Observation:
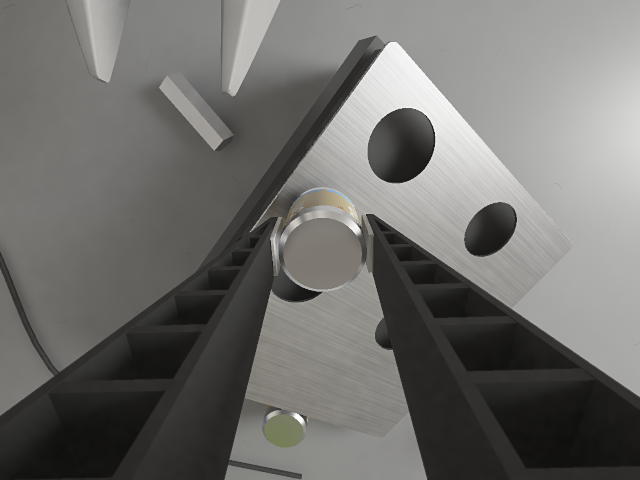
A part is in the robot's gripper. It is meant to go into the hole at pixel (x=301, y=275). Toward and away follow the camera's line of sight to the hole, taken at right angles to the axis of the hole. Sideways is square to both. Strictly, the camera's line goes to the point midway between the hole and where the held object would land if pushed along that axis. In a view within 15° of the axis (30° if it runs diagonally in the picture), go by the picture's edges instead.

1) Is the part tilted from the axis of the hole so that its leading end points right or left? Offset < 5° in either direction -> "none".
right
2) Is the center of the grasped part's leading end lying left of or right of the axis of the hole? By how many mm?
21.2 mm right
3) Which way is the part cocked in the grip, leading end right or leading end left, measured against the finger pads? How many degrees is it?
0°
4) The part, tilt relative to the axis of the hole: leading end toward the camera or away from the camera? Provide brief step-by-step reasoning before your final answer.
If it were straight, the part would be seen about 27° from end-on
It's seen about 18° from end-on
Its tail end leans 27 - 18 = 9° toward the camera, so its leading end points away from the camera
So: away
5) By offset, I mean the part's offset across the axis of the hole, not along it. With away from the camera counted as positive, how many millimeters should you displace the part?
26.8 mm
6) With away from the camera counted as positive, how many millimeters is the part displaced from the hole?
-26.8 mm
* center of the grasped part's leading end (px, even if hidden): (322, 219)
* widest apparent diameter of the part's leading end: 59 px
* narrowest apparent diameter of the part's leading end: 56 px
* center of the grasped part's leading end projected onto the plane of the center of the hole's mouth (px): (318, 214)
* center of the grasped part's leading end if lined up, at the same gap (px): (303, 282)
